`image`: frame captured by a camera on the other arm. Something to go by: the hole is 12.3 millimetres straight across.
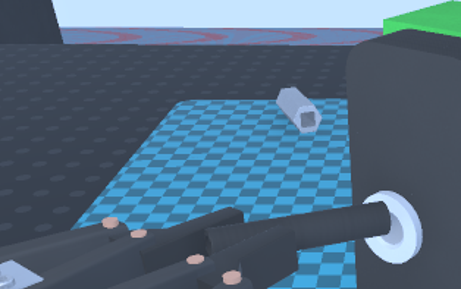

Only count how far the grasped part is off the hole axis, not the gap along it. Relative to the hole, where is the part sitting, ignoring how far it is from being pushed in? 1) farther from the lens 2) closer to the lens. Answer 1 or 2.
2
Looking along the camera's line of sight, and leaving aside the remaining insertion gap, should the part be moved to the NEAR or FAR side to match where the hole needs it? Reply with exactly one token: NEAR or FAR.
FAR
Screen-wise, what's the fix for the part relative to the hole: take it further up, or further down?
Take it further down on the screen.
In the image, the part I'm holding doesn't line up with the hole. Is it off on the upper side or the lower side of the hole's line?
upper
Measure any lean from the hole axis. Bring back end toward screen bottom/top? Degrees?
Toward screen bottom, 18°
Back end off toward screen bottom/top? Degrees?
Toward screen top, 18°
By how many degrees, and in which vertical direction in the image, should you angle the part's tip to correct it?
18° up
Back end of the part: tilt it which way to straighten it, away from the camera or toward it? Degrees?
Toward the camera, 18°
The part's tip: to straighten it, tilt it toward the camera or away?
Away, by 18°.
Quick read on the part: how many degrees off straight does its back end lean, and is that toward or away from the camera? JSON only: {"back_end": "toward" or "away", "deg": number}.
{"back_end": "away", "deg": 18}
